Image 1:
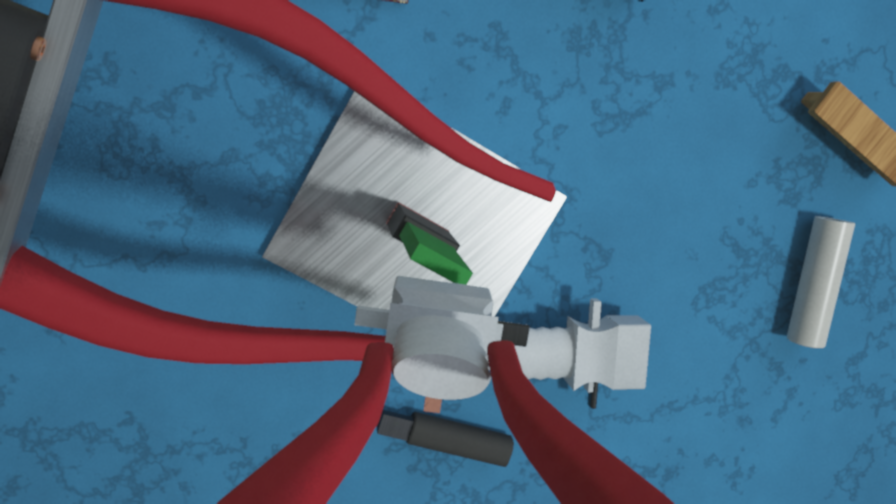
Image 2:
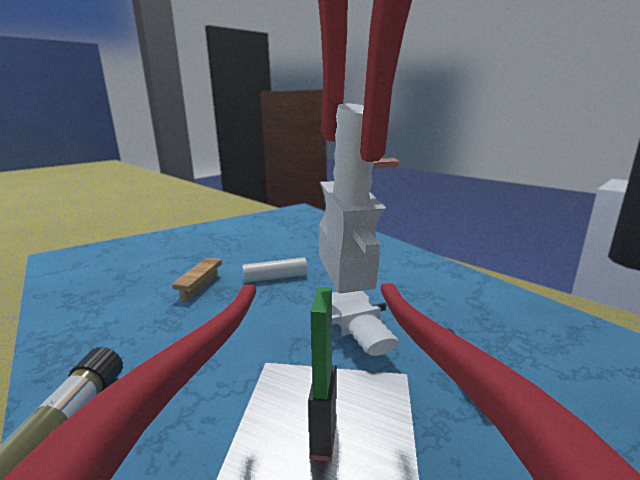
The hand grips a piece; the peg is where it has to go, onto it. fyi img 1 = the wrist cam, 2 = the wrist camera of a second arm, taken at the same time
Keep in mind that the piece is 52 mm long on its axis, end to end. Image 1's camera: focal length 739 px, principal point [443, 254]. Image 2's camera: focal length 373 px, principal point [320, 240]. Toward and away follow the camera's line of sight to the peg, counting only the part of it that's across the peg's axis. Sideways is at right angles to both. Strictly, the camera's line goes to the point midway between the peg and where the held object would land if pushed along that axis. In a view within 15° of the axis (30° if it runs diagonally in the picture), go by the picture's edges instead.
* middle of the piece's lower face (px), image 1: [440, 304]
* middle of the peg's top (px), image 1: [442, 266]
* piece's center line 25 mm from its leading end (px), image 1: [440, 333]
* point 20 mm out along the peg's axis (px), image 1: [453, 284]
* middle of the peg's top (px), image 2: [321, 298]
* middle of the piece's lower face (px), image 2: [345, 270]
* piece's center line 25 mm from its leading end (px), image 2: [350, 201]
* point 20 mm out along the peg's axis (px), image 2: [320, 244]
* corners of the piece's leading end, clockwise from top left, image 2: [318, 254], [351, 251], [377, 289], [338, 294]
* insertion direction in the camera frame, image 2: [0.01, 0.94, 0.35]
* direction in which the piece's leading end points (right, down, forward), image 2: [-0.03, 0.89, 0.46]
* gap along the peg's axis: 10 mm
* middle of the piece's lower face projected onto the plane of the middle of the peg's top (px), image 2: [345, 296]
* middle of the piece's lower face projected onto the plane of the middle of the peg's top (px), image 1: [435, 294]

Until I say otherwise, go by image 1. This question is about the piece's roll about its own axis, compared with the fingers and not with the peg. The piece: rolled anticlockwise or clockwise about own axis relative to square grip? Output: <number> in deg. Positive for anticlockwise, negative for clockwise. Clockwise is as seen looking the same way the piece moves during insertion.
-9

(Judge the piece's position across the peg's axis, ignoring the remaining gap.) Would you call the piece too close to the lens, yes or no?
No

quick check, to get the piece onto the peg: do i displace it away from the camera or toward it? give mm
toward the camera, 6 mm

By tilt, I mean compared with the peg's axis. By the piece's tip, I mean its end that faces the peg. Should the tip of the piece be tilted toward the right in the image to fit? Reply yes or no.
no

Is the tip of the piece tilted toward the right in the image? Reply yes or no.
yes

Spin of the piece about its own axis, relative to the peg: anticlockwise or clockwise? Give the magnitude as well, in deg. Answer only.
22° anticlockwise

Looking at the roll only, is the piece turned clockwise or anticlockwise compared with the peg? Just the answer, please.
anticlockwise

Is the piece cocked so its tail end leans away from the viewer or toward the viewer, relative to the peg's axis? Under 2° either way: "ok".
toward

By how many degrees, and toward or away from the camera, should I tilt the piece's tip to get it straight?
4 degrees, toward the camera.

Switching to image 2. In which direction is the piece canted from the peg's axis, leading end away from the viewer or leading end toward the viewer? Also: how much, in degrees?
7° away

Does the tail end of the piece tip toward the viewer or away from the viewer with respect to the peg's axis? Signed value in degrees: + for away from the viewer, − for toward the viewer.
-7
